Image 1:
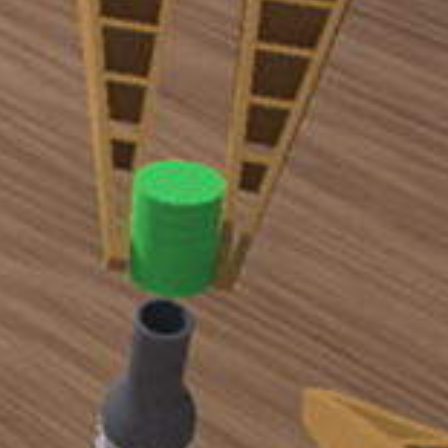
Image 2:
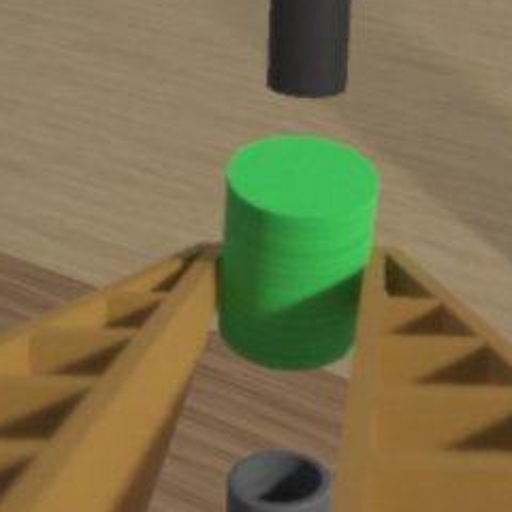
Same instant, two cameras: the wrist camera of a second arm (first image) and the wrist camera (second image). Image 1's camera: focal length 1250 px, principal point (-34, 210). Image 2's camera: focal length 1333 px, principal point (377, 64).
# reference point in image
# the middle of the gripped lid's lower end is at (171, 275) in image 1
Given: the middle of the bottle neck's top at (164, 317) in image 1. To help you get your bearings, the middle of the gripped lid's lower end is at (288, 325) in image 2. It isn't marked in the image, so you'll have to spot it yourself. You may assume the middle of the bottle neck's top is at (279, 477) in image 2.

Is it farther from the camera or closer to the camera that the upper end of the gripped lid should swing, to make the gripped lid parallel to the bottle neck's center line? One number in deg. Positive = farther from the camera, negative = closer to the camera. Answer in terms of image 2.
+11
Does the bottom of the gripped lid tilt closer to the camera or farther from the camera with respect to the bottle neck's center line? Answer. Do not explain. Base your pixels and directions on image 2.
Farther
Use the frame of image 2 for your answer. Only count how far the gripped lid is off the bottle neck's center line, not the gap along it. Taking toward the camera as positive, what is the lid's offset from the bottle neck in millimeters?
-5.1 mm
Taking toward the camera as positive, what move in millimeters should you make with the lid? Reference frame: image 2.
5.1 mm
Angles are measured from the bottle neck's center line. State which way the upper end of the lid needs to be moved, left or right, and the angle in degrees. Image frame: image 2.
Left, 2 degrees
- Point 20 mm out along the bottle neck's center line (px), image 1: (174, 249)
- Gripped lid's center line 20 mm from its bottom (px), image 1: (179, 188)
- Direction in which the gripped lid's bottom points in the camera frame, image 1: [0.01, 0.86, 0.50]
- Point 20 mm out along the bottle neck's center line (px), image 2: (286, 327)
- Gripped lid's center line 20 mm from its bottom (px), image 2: (302, 185)
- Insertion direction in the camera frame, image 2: [-0.06, 0.96, 0.28]
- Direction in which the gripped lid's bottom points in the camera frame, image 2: [-0.11, 0.88, 0.45]
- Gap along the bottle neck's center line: 1.76 cm
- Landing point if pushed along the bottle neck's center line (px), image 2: (283, 454)
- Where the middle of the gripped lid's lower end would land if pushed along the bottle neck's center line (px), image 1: (162, 334)
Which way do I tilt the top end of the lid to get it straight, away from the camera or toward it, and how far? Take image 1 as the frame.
Toward the camera, 11 degrees
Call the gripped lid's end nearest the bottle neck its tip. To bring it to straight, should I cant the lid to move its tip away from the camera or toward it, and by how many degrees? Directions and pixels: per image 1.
Tip away from the camera, 11°
